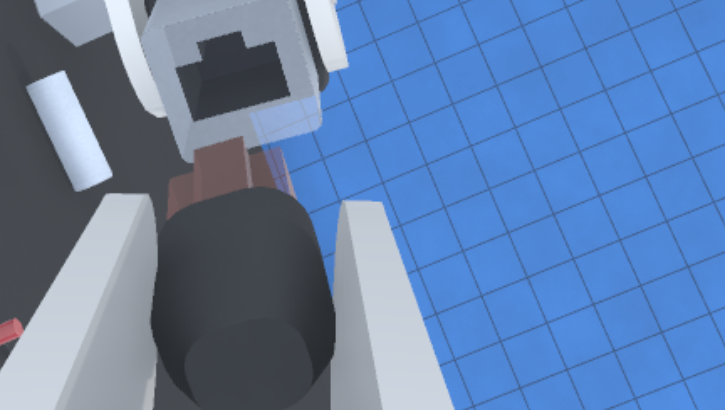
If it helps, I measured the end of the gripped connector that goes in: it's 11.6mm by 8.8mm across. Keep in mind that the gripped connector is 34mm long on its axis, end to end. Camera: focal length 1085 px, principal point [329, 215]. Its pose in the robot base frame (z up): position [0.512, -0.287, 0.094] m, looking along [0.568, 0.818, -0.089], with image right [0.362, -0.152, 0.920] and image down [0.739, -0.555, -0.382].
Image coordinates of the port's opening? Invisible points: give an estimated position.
[233, 82]

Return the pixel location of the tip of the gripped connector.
[234, 190]

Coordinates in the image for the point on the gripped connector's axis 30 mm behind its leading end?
[247, 342]

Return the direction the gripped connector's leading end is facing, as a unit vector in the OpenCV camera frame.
[-0.11, -0.41, 0.91]

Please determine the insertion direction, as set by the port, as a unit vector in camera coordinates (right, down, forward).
[-0.04, -0.43, 0.90]

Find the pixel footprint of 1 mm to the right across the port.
8.7

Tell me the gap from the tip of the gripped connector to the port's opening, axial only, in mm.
19.2 mm

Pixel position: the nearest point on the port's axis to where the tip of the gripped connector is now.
[225, 143]

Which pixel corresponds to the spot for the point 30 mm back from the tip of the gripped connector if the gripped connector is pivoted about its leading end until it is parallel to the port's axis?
[219, 350]

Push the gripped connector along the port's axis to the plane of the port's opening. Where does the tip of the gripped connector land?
[240, 123]

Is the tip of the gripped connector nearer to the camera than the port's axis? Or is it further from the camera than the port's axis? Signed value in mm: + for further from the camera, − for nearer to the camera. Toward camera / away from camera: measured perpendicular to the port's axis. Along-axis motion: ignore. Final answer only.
5.0

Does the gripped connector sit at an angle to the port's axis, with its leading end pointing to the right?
no

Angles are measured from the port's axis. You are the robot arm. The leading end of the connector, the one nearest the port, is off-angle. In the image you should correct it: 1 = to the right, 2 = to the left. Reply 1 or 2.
1

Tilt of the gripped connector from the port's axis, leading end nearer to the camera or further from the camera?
further

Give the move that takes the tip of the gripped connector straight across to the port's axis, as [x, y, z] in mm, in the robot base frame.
[-4.9, 0.8, 1.3]

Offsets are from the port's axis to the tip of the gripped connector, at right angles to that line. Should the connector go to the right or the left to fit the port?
It should go to the left.

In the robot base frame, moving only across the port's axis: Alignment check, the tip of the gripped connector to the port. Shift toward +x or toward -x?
-x

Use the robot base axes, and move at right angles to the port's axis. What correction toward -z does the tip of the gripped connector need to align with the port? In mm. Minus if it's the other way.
-1.3

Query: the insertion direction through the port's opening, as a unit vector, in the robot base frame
[0.18, 0.98, 0.05]
